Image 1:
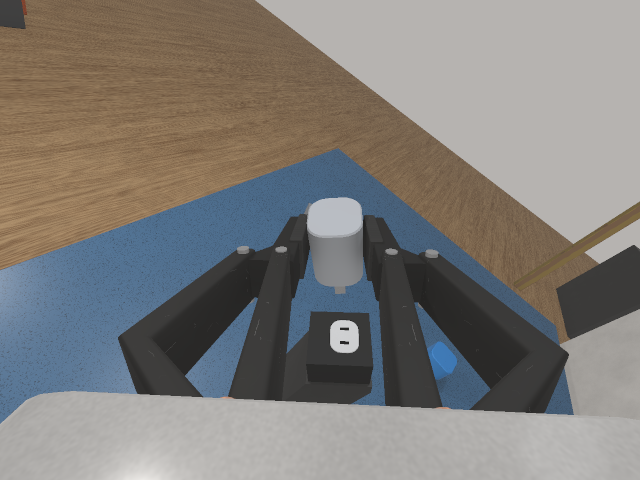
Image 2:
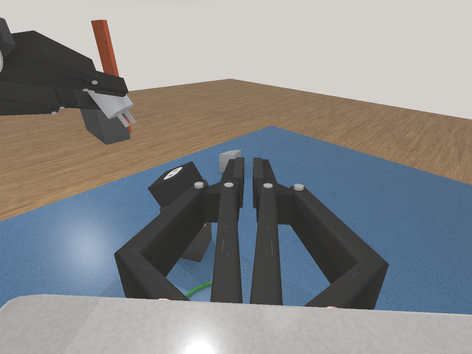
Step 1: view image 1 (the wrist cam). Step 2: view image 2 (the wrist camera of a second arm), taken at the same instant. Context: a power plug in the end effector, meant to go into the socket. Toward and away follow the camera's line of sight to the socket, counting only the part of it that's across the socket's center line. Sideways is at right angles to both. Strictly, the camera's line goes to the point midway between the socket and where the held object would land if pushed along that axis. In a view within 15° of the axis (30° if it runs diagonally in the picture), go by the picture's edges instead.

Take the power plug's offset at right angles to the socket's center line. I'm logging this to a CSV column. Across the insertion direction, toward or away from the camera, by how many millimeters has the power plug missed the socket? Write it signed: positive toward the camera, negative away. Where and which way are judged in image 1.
11

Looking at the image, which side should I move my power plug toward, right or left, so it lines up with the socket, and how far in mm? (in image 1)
Right, 5 mm

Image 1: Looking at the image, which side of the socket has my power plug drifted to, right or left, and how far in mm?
Left, 5 mm

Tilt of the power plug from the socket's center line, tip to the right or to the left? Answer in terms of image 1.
Right

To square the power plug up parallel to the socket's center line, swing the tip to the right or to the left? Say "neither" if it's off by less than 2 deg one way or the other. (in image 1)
Left
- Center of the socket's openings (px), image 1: x=344, y=335
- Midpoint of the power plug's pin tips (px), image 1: x=340, y=284
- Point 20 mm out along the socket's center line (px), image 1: x=345, y=322
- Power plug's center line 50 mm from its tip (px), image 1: x=335, y=223
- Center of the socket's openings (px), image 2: x=173, y=173
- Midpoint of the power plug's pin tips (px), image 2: x=131, y=124
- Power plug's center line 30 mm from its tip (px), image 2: x=114, y=102
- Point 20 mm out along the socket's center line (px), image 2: x=165, y=160
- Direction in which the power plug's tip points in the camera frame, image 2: [0.51, 0.80, 0.33]
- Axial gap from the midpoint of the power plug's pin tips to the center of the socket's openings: 79 mm
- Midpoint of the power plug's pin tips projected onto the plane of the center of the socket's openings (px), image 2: x=166, y=177
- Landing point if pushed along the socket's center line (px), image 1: x=338, y=347

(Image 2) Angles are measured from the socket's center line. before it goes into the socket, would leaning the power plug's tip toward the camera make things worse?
yes

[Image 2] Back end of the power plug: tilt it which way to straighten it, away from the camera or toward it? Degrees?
Toward the camera, 3°

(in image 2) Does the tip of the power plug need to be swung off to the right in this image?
No.
